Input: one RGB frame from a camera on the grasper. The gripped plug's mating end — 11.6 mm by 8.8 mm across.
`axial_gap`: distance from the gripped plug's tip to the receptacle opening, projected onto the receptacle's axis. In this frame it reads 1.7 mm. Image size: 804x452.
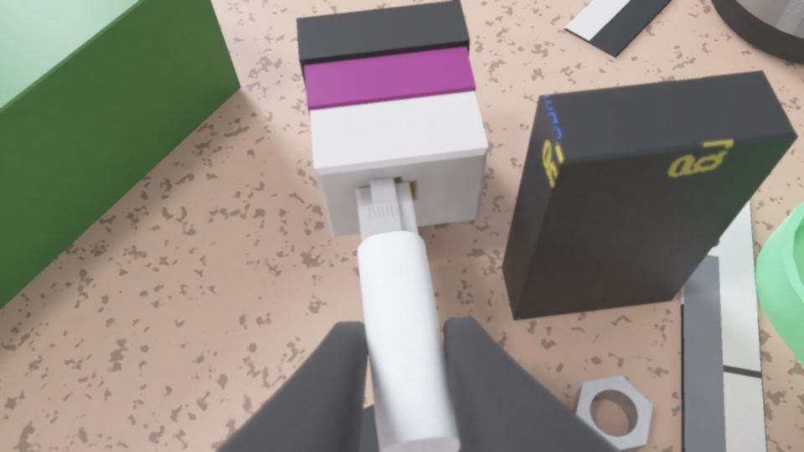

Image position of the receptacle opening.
[388, 193]
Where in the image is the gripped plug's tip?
[383, 194]
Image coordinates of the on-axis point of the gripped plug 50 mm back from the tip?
[414, 414]
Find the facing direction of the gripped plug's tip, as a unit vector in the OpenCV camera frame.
[-0.13, -0.79, 0.60]
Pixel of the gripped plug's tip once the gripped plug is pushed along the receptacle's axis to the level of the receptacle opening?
[382, 188]
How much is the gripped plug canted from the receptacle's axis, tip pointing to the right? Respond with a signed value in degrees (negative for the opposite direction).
0
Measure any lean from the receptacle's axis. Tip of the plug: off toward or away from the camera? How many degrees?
Away, 6°
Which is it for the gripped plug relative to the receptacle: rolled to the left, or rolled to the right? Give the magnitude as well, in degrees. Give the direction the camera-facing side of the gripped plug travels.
0°
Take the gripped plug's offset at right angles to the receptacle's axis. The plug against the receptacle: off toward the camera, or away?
toward the camera
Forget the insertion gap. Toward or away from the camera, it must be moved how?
Away from the camera
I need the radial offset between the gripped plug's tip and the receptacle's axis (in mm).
2.8 mm
